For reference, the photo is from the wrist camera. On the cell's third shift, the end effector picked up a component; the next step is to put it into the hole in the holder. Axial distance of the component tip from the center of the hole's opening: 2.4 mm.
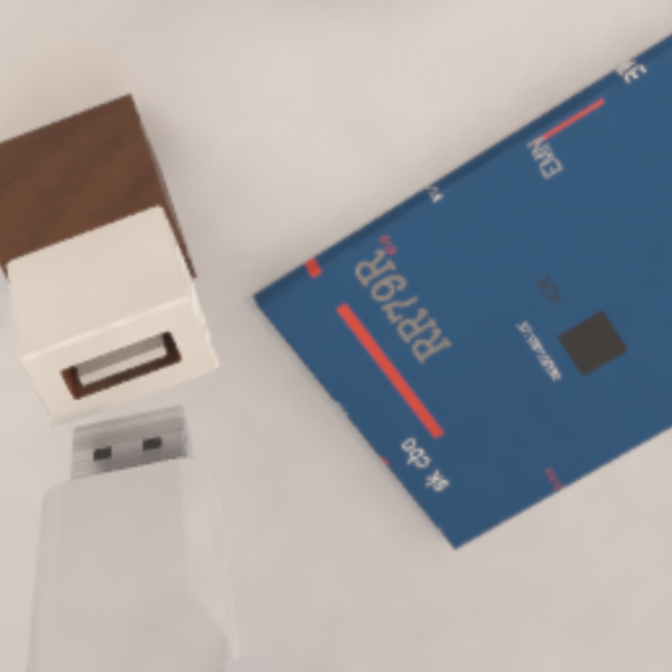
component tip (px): (132, 431)
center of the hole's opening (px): (121, 365)
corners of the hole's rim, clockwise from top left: (58, 370), (170, 329), (183, 360), (74, 400)
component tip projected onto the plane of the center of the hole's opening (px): (128, 414)
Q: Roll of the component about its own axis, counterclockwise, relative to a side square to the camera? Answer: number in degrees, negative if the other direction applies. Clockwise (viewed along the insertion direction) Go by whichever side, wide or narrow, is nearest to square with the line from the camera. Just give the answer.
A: 13
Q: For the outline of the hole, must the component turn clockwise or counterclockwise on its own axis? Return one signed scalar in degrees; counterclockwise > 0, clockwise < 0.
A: 5
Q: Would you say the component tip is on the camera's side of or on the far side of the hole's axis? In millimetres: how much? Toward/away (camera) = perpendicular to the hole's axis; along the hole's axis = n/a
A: far side, 7 mm
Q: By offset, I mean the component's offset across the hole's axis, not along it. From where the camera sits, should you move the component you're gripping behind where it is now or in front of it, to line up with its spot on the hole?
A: In front
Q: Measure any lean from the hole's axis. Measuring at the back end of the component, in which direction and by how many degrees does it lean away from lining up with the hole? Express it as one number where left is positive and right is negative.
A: +8°
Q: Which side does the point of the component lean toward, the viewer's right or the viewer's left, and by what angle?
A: The viewer's right, 8°
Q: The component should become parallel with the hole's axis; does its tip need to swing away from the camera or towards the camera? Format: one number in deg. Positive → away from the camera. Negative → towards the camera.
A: -13
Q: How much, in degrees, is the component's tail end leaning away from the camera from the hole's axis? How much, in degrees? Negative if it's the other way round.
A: -13
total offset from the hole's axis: 8 mm
